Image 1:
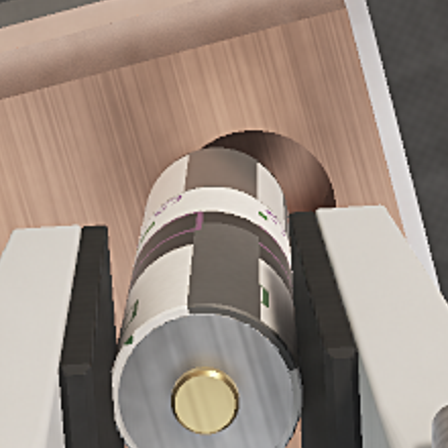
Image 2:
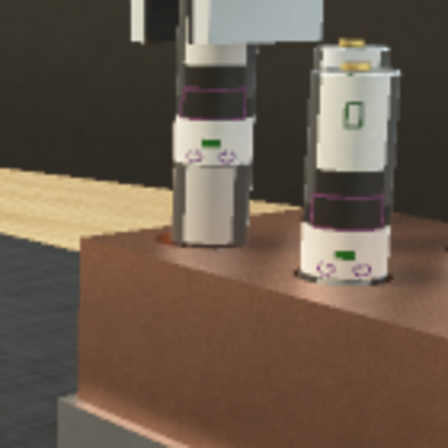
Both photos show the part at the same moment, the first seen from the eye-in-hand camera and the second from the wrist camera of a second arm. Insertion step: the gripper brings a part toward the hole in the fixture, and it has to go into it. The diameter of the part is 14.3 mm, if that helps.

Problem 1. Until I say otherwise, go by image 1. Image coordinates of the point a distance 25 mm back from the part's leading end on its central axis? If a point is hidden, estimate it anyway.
(211, 292)
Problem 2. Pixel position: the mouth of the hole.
(253, 210)
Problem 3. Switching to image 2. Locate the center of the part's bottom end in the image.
(209, 242)
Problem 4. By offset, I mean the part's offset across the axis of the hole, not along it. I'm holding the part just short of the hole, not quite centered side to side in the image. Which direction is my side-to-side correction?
Leftward.
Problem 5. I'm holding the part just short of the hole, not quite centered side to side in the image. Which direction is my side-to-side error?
Rightward.
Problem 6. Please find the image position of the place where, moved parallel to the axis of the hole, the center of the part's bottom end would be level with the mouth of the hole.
(209, 243)
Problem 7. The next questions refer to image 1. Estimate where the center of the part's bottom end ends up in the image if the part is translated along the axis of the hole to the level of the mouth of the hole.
(216, 215)
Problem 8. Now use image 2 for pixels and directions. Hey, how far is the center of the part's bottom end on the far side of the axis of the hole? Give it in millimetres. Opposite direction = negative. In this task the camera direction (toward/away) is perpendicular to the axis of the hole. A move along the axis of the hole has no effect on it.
-3
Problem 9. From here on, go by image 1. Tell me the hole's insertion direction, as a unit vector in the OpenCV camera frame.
[0.07, -0.22, 0.97]
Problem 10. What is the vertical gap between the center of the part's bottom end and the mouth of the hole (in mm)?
0 mm
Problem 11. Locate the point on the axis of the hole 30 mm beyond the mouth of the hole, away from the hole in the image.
(254, 304)
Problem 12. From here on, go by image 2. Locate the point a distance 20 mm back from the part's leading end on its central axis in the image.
(213, 137)
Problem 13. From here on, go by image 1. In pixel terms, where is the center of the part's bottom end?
(216, 215)
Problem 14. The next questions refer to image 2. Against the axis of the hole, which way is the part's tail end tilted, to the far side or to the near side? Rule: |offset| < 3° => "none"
none
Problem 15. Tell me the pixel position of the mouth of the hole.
(198, 239)
